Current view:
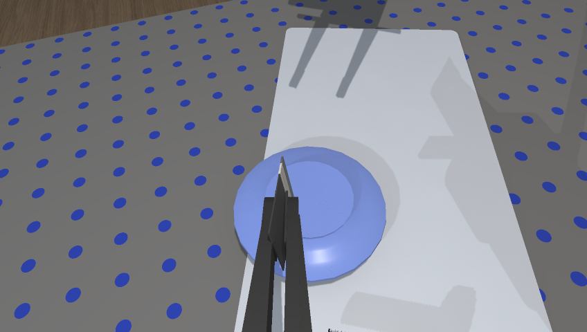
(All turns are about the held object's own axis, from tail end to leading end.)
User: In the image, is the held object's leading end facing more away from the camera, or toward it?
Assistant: Away

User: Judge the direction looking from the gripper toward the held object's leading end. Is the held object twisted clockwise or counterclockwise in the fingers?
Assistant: Counterclockwise
